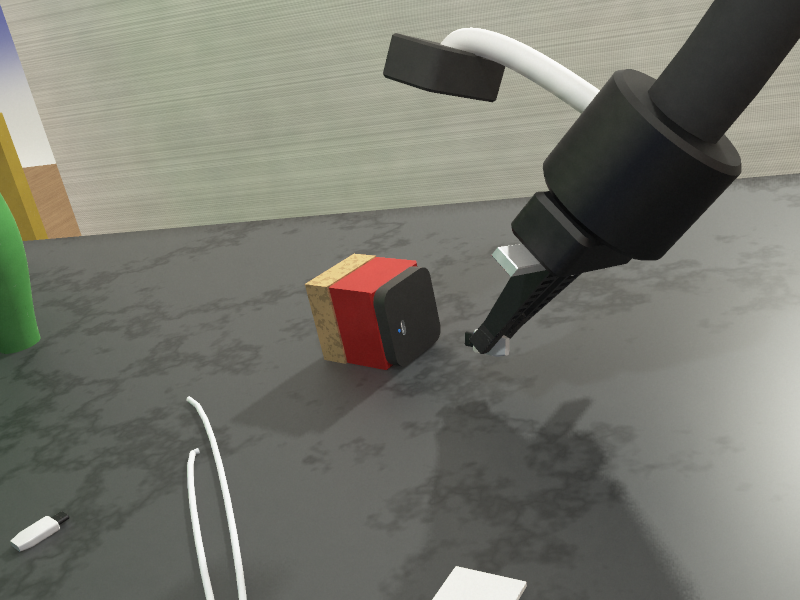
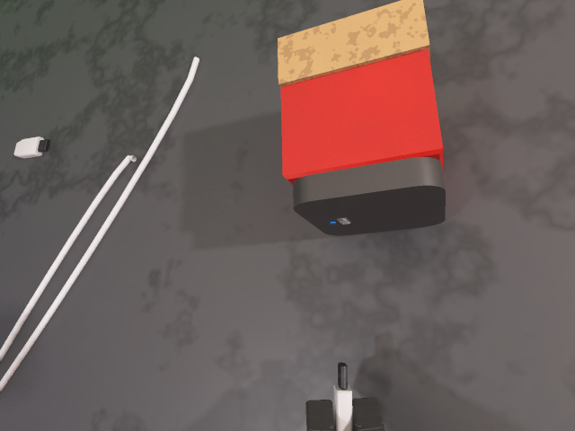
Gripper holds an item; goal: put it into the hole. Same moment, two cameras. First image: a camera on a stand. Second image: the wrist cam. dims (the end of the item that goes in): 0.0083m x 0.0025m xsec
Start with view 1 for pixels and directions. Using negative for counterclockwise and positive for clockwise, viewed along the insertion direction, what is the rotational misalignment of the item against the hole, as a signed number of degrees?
+18.5°
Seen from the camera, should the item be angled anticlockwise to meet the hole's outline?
Yes
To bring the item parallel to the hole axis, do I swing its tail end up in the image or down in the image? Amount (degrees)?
up, 2.2 deg
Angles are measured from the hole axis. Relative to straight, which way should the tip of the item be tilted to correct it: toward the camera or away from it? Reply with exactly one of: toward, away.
toward
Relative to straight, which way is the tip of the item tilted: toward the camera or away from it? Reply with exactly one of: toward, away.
away
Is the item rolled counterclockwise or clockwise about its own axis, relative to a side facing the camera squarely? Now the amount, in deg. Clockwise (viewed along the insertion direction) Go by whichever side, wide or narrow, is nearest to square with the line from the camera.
counterclockwise, 15.1 deg
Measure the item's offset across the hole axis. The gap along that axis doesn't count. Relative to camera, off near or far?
Near
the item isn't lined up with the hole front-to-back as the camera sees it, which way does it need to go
back, away from the camera
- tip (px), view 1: (466, 338)
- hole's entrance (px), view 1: (403, 327)
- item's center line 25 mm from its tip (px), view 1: (502, 345)
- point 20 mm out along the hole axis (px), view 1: (430, 331)
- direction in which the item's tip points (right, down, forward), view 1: [-0.74, -0.13, 0.66]
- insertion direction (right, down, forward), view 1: [-0.78, -0.10, 0.62]
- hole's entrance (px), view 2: (344, 221)
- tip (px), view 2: (342, 363)
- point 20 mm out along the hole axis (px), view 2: (348, 277)
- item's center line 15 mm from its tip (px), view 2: (342, 414)
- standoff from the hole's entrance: 47.8 mm
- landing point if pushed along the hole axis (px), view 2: (333, 221)
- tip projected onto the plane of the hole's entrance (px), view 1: (399, 328)
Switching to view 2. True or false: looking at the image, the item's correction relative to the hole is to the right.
True
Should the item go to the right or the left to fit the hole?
It should go to the right.
